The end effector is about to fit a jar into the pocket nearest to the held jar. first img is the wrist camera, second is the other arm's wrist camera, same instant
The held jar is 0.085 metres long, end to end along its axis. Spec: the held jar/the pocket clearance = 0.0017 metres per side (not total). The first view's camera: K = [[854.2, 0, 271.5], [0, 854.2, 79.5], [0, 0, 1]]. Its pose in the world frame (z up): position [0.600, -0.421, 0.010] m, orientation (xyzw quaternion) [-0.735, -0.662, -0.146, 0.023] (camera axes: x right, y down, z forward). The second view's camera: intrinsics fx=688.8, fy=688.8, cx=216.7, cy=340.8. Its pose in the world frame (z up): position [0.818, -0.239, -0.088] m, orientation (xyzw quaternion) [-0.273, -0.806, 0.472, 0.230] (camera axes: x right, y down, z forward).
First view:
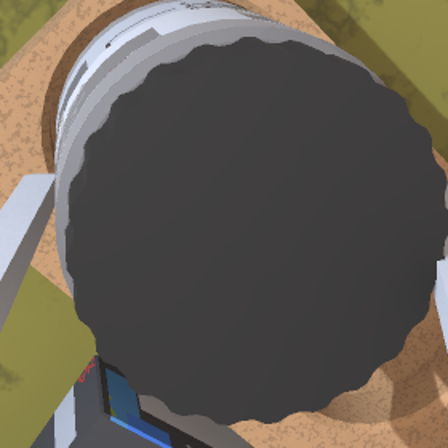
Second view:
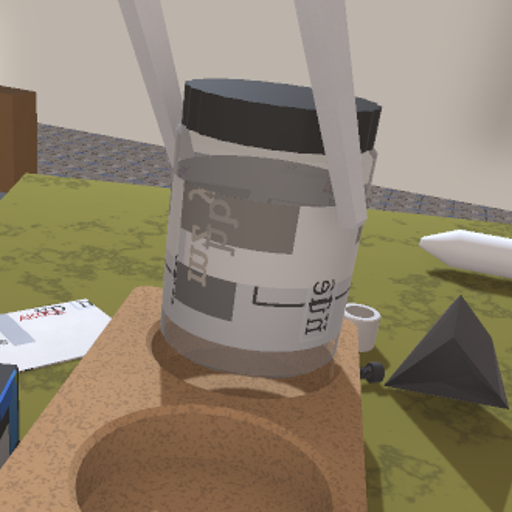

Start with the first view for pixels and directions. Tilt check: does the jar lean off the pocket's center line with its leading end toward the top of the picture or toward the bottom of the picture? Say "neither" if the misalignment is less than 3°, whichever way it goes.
neither

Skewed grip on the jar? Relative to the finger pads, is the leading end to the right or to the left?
left

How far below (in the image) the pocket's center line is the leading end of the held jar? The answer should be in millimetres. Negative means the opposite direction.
-1.3

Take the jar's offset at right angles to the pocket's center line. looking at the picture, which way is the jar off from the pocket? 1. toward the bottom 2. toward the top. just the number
2
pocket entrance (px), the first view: (187, 127)
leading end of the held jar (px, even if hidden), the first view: (189, 126)
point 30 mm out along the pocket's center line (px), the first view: (207, 156)
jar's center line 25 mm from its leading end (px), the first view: (205, 149)
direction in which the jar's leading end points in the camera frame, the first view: [-0.24, -0.16, 0.96]
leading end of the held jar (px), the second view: (248, 336)
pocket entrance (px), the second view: (244, 346)
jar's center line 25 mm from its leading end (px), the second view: (257, 273)
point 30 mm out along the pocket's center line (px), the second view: (255, 271)
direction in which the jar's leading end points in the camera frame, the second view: [-0.11, 0.89, 0.44]
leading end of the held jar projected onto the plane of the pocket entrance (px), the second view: (246, 345)
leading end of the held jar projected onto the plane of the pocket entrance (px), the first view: (186, 122)
